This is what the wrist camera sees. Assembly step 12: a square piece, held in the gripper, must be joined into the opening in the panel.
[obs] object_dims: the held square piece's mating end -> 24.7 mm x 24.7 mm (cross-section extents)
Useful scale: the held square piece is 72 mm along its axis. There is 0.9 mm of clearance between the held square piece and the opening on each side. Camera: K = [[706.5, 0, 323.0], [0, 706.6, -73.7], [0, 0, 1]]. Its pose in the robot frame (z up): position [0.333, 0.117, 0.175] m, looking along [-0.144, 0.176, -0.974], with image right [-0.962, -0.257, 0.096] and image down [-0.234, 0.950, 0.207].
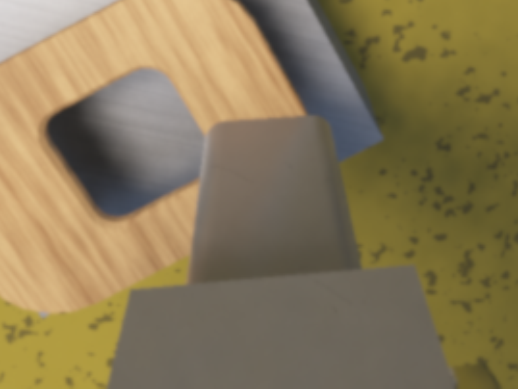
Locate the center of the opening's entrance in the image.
[130, 149]
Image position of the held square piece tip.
[270, 175]
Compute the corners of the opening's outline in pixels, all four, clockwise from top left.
[32, 126], [156, 61], [225, 171], [106, 233]
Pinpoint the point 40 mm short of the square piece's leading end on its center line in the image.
[277, 330]
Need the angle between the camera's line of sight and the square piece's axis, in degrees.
31°
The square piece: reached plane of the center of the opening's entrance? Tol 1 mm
Yes
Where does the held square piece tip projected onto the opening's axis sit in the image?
[130, 149]
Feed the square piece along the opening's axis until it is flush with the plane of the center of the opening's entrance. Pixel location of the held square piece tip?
[270, 175]
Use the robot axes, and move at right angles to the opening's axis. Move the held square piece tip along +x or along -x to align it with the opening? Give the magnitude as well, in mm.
+x, 27.5 mm
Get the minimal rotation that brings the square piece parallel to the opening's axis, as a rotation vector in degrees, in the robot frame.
[0, 0, 0]
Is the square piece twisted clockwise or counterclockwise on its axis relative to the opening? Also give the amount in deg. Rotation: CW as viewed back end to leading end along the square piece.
Clockwise, 26°
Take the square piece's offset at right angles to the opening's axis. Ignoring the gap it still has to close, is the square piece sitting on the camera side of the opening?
No
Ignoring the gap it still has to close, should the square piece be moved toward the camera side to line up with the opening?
Yes
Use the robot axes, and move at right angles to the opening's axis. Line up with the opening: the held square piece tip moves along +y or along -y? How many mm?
+y, 0.1 mm
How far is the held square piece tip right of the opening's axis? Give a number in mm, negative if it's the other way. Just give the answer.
27.4
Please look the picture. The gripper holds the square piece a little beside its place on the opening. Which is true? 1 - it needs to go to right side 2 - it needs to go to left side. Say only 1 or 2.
2
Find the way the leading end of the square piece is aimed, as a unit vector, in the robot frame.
[0.00, 0.00, -1.00]
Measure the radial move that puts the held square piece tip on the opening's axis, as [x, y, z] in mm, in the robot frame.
[27.5, 0.1, 0.0]
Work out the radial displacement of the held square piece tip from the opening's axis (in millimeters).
27.5 mm
